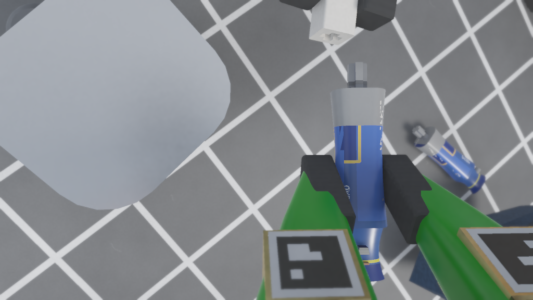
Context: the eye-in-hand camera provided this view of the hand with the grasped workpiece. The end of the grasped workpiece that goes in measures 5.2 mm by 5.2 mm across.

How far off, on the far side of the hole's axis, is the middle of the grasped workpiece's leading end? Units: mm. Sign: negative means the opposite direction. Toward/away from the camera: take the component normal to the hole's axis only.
13.8
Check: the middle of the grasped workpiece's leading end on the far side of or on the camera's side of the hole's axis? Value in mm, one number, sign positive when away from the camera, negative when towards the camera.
13.8
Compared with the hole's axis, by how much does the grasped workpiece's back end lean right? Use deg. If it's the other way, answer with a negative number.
7
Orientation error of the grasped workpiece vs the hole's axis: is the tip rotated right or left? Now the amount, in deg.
7 deg left
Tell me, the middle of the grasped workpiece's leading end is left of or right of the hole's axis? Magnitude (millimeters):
7.7 mm right
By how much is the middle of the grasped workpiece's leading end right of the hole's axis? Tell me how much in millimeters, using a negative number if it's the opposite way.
7.7
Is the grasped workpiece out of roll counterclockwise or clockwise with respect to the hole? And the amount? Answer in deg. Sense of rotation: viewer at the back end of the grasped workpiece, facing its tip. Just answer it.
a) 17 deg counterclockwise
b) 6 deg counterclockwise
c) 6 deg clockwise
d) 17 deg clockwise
a
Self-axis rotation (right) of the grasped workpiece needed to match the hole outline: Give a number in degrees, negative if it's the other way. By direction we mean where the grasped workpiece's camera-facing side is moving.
17
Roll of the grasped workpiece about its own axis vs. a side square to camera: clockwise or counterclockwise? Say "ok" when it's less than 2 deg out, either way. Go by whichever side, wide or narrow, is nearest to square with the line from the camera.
Clockwise
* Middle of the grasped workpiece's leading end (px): (356, 64)
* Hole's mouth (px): (330, 37)
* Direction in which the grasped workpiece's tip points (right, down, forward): [0.00, -1.00, 0.03]
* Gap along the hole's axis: 2.6 mm
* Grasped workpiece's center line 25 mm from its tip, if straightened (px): (347, 148)
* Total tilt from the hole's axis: 7 deg
